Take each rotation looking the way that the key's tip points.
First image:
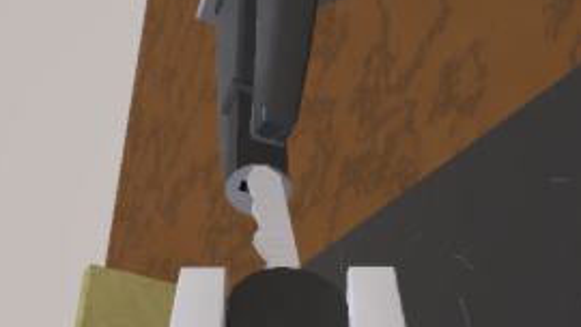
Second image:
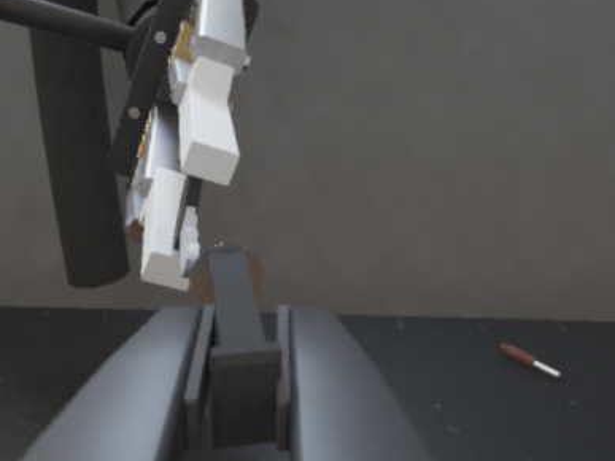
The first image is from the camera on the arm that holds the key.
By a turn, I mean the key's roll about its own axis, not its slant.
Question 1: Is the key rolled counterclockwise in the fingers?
No

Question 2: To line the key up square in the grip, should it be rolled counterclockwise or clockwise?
Counterclockwise
